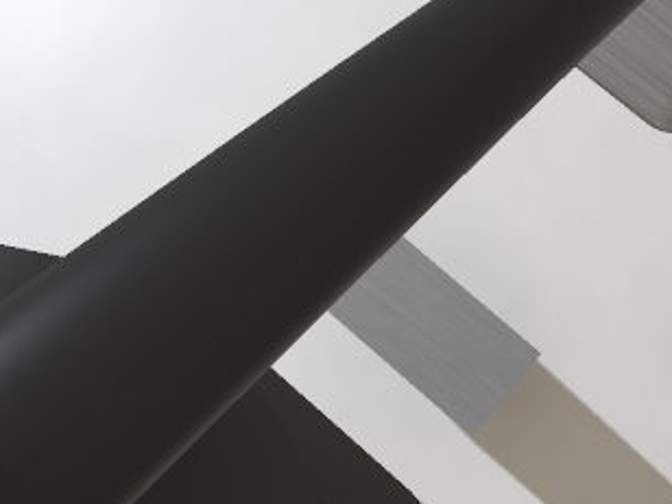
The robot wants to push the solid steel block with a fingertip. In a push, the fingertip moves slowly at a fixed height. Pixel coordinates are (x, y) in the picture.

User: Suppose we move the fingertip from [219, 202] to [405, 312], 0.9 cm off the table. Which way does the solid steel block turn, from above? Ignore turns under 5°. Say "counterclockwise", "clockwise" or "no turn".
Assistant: no turn
